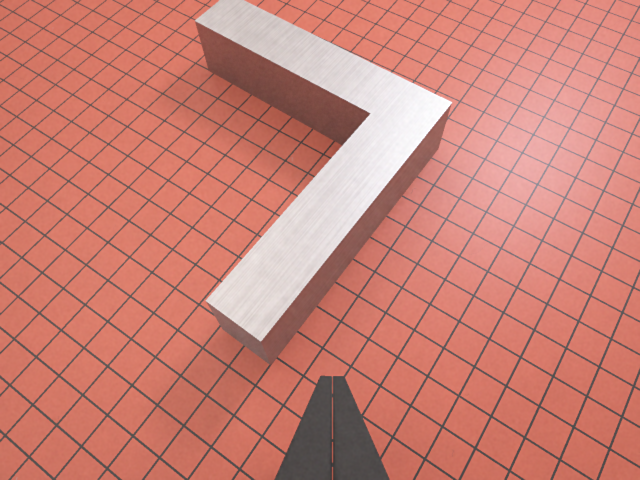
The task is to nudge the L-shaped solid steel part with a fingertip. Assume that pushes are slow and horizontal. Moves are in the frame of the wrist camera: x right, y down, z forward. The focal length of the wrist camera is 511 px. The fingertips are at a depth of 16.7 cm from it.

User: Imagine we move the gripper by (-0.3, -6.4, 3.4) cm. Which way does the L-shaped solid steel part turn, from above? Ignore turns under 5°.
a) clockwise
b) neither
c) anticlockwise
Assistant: a
